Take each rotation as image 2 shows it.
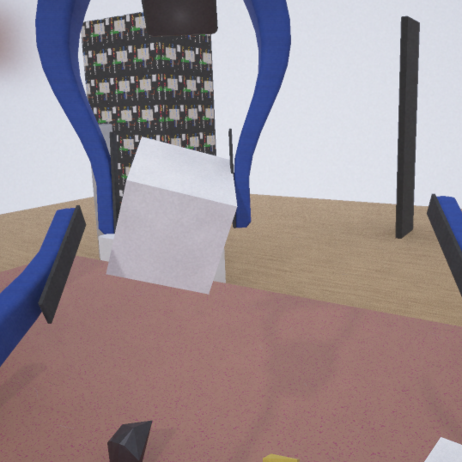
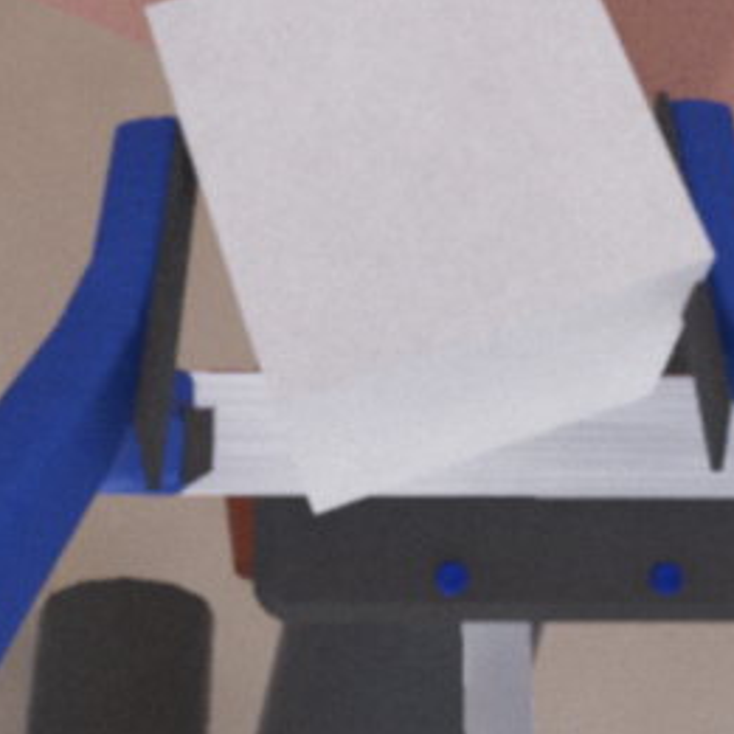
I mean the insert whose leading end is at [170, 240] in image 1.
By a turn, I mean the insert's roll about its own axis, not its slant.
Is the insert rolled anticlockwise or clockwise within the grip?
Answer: anticlockwise
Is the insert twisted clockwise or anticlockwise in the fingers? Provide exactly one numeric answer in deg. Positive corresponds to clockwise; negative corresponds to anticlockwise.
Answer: -17.6
